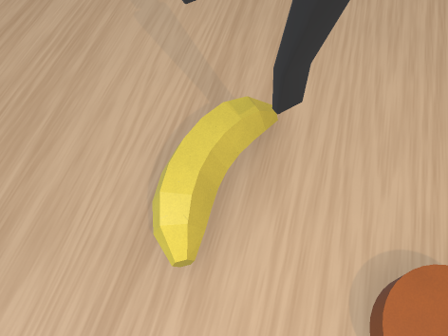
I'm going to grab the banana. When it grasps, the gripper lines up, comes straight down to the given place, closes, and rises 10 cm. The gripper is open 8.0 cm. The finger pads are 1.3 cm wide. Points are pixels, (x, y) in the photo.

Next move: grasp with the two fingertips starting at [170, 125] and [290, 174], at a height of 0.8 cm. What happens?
It's held firmly, and lifts cleanly.
